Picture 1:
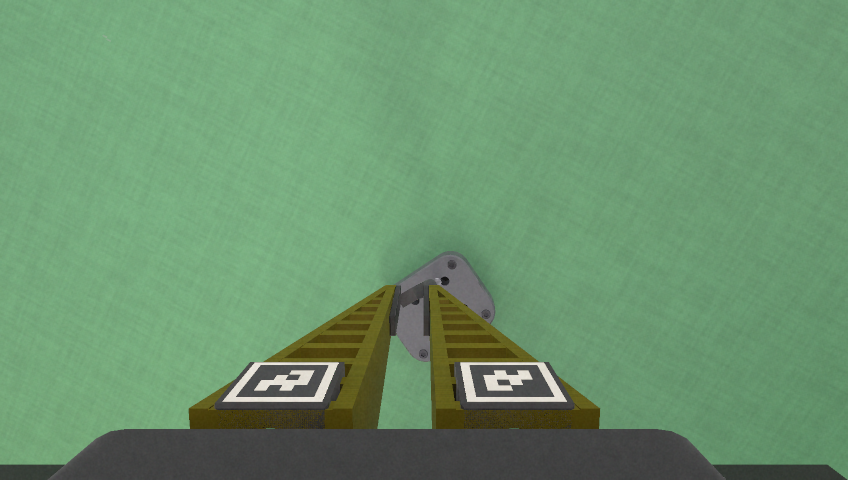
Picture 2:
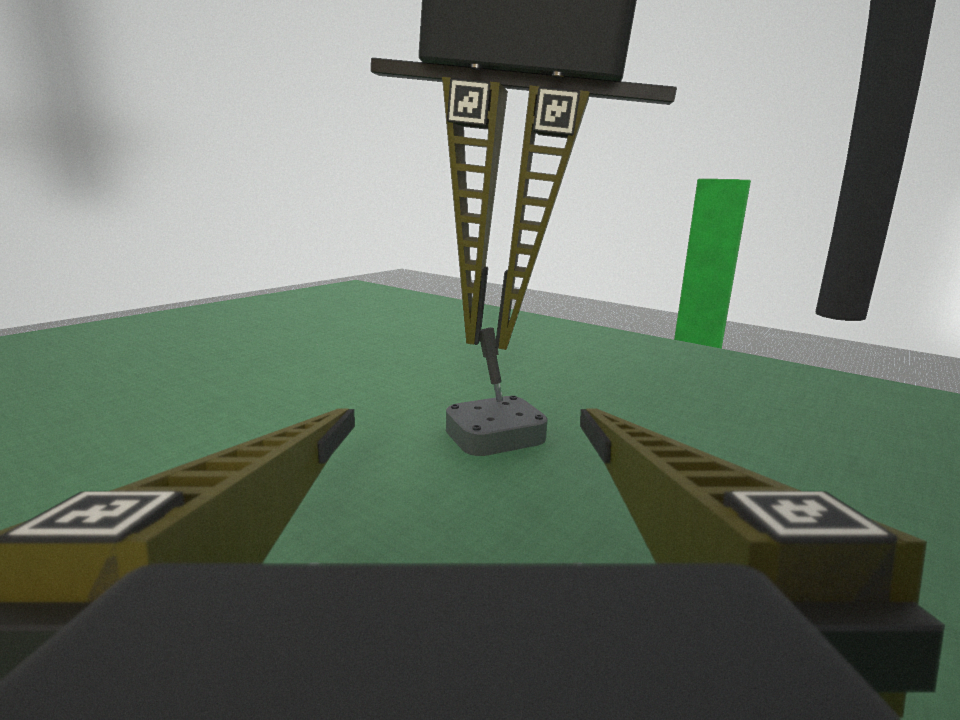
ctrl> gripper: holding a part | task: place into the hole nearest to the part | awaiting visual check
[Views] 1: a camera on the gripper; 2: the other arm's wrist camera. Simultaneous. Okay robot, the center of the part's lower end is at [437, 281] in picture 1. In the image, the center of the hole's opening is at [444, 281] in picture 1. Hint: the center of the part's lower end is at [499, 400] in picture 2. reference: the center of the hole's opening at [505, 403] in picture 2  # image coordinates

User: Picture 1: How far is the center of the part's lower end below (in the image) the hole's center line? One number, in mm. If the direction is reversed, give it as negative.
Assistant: +0.2
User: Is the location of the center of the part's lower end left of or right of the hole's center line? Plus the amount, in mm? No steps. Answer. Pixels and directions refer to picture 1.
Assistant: Left, 3.1 mm
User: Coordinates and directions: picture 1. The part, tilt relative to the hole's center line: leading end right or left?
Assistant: Right
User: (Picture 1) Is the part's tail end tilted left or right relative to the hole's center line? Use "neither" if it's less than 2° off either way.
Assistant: Left
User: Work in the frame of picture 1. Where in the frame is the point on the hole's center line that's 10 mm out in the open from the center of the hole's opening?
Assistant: [443, 286]
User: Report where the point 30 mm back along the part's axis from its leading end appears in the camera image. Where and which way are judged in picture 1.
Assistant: [414, 293]
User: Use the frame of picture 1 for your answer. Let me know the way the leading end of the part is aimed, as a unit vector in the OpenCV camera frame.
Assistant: [0.32, -0.07, 0.95]
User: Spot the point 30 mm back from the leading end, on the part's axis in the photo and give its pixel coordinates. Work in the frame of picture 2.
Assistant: [488, 344]
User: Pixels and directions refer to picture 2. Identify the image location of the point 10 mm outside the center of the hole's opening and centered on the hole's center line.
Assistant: [506, 385]
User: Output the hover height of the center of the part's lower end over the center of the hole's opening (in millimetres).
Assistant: 1.2 mm
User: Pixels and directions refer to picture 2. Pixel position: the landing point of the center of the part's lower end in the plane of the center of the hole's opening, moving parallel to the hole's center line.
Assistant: [499, 403]
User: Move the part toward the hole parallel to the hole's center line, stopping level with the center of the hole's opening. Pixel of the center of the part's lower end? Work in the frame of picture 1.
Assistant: [437, 281]
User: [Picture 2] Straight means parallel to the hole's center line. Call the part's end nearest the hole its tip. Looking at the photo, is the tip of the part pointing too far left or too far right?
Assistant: It's pointing too far right.
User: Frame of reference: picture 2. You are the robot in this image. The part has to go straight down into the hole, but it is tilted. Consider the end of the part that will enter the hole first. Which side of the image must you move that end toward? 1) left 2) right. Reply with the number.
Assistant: 1
